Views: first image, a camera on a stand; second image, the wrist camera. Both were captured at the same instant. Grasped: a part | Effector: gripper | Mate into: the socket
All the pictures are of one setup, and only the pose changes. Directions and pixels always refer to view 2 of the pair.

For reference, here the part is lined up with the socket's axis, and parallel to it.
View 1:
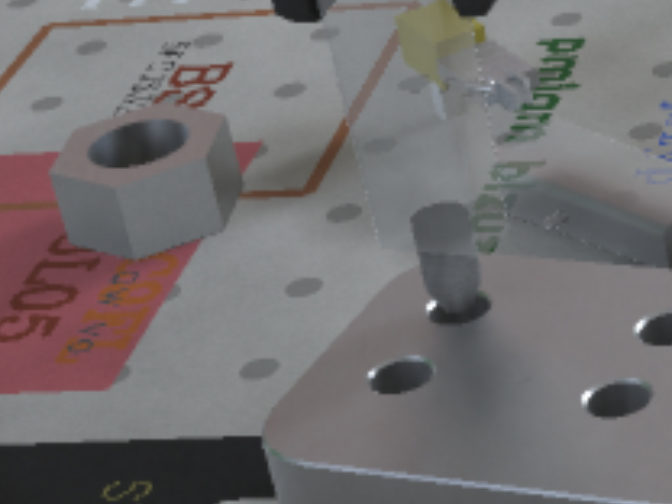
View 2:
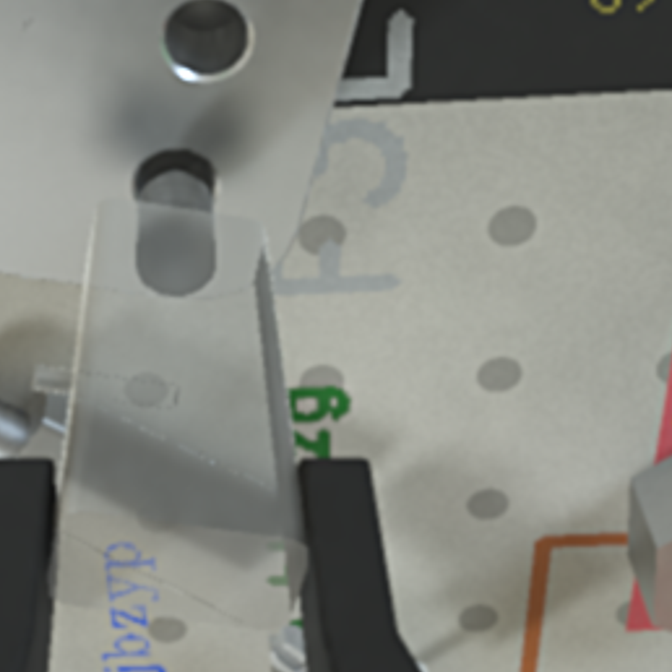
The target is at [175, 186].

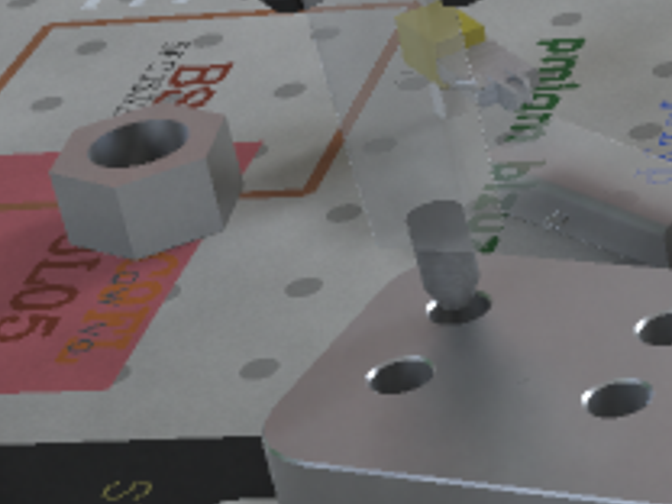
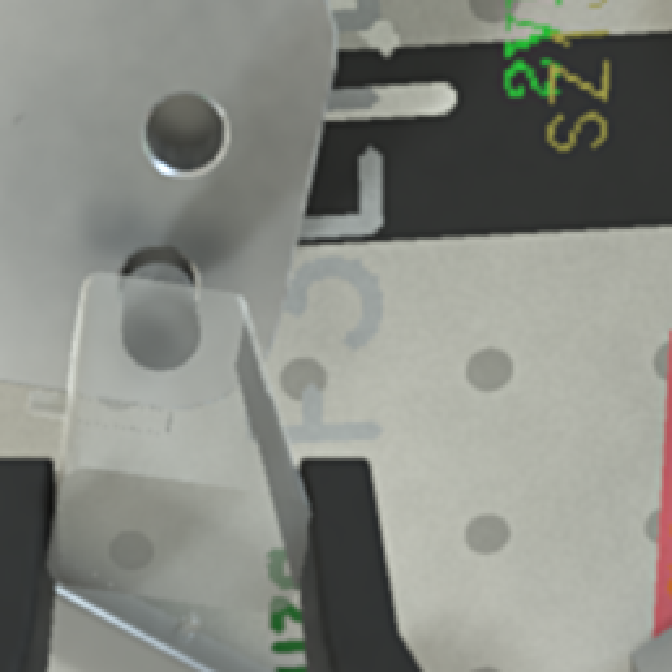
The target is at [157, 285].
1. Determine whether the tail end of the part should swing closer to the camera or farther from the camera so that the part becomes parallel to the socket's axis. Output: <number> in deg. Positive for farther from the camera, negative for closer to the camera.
0

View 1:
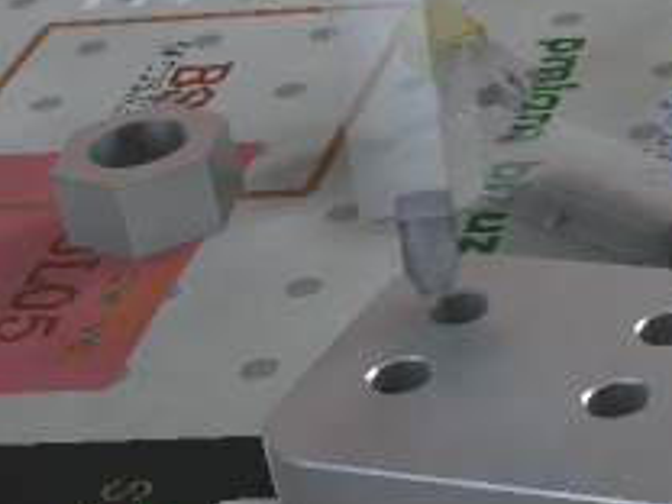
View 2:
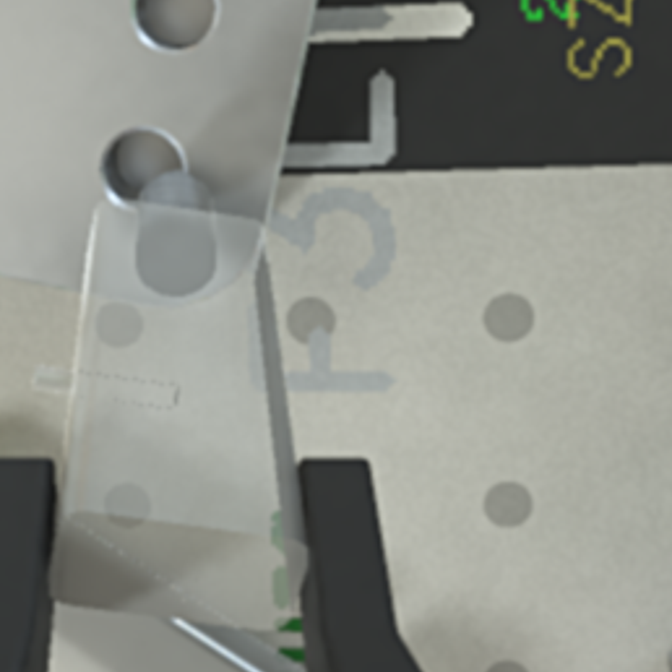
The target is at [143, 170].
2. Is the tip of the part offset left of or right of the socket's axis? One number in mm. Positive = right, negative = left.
3
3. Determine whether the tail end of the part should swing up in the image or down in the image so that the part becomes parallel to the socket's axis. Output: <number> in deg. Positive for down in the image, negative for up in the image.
-23

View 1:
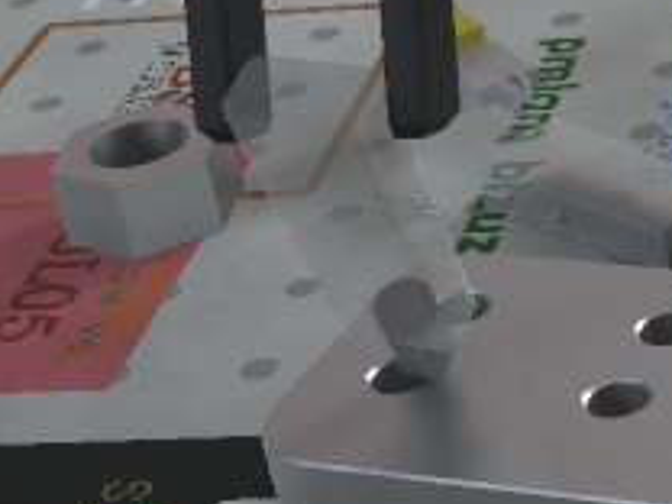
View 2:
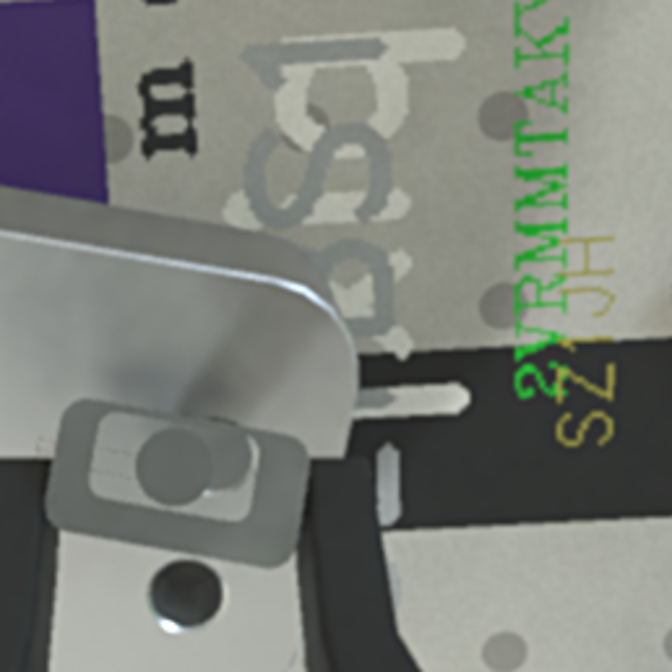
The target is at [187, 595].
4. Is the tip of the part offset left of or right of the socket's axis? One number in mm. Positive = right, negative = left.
-1
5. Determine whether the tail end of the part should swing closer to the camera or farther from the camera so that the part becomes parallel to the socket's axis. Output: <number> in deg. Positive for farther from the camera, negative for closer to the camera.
21
